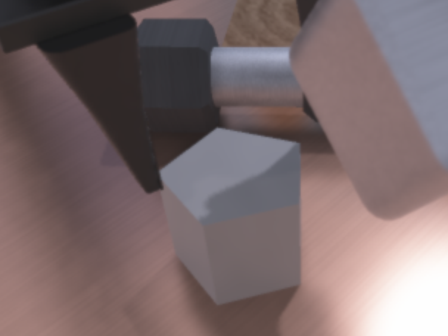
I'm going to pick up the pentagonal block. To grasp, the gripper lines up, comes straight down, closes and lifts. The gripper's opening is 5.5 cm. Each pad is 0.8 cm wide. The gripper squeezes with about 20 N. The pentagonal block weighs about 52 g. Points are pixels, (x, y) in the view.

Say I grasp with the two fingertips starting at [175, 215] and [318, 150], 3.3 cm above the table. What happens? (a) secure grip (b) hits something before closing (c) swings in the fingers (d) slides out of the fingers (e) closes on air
a
